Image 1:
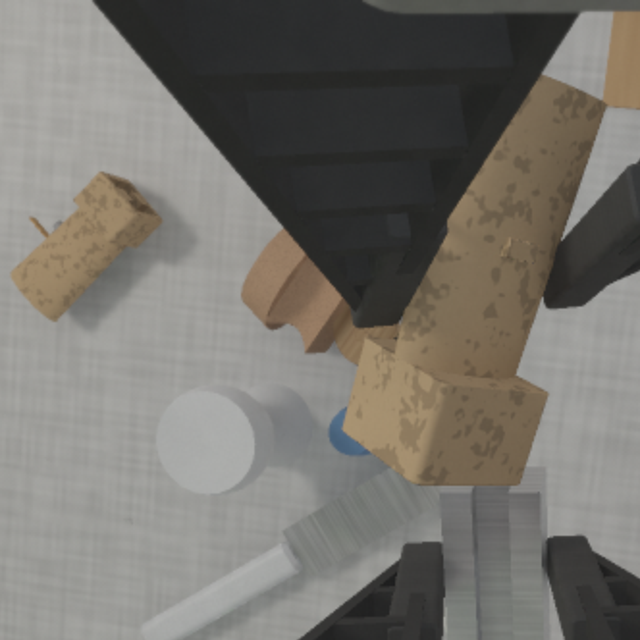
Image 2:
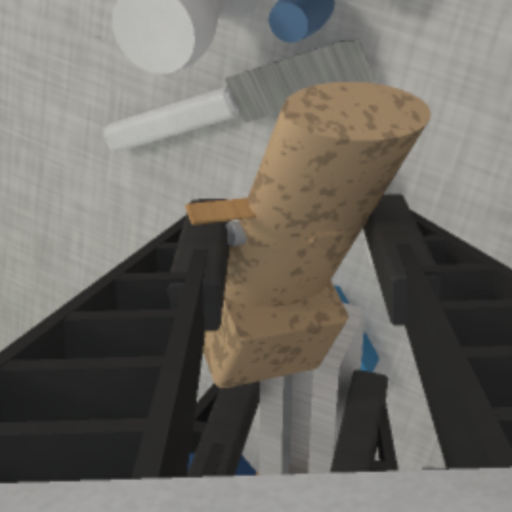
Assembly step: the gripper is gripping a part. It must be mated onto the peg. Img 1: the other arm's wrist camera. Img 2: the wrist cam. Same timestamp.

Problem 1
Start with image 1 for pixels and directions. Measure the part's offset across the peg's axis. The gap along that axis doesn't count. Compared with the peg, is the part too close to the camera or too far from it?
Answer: Too close
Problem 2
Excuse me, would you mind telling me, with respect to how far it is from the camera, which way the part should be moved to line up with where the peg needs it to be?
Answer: Farther from the camera
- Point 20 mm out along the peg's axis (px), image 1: (490, 368)
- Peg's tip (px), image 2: (313, 325)
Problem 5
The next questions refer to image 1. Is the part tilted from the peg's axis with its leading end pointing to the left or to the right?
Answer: Left
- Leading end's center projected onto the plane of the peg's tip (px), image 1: (433, 498)
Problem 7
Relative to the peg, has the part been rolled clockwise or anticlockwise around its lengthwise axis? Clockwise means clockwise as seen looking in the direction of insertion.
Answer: Anticlockwise
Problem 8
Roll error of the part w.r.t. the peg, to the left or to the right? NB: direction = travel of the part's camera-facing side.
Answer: Right
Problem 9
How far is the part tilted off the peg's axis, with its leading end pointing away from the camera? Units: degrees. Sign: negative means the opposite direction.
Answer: 4
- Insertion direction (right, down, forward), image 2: [-0.02, 0.85, 0.53]
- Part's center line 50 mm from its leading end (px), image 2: (336, 155)
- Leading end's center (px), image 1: (430, 457)
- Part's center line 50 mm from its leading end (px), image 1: (518, 152)
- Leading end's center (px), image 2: (250, 328)
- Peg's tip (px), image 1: (495, 479)
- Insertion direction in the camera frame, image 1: [0.04, 0.97, 0.25]
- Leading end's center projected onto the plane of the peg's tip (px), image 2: (250, 353)
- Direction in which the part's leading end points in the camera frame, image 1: [-0.28, 0.91, 0.29]
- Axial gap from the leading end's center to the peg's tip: 7 mm
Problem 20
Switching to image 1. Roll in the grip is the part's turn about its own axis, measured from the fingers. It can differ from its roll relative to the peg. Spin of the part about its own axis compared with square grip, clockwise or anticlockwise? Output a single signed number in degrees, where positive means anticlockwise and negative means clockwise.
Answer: 22
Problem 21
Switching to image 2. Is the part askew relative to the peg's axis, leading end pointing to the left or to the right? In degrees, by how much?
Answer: Left, 17°
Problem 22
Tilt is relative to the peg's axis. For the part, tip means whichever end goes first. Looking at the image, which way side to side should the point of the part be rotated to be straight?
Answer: Right
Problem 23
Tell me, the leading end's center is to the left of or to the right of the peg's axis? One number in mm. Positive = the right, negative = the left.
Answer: -13
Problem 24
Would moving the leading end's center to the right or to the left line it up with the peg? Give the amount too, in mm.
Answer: Right, 13 mm
